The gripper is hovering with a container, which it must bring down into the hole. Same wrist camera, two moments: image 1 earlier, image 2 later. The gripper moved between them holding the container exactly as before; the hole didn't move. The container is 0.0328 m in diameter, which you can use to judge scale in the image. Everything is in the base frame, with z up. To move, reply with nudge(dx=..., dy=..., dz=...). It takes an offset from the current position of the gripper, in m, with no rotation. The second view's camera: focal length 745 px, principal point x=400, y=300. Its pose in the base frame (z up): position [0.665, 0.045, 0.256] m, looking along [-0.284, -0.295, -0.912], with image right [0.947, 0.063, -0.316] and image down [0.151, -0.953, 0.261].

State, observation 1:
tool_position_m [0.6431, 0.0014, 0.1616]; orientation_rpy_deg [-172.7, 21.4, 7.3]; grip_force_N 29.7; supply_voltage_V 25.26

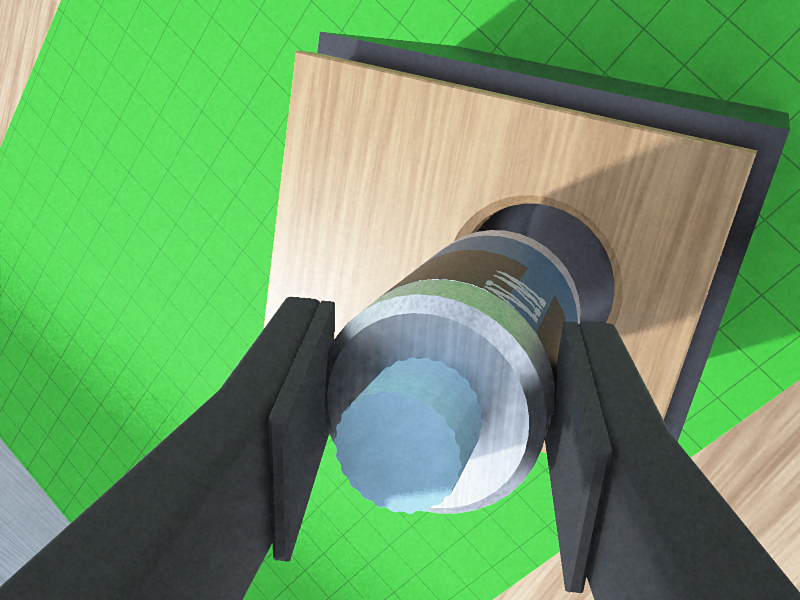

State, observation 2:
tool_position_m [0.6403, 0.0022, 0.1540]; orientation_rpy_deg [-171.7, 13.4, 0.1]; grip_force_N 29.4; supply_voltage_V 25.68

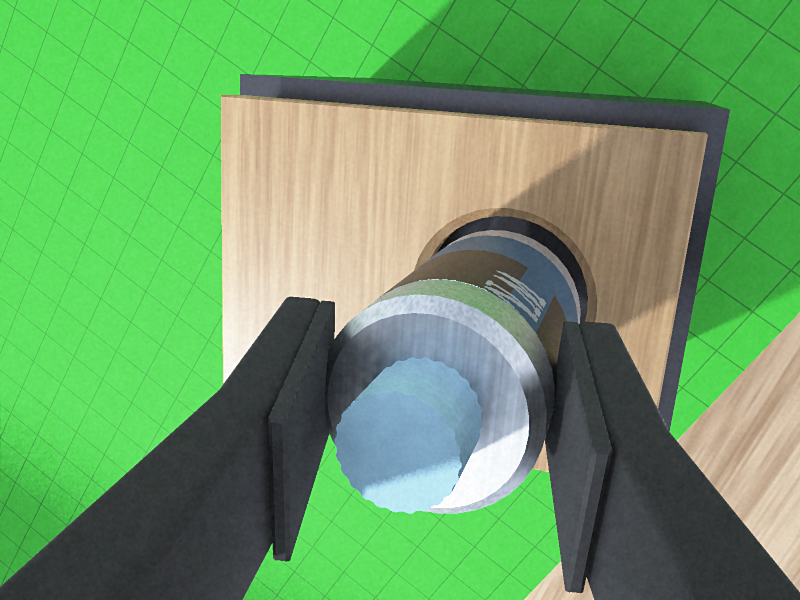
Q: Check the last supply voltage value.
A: 25.68 V
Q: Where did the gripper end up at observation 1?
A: [0.6431, 0.0014, 0.1616]
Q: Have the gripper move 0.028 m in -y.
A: nudge(dx=0.0000, dy=-0.0280, dz=0.0000)
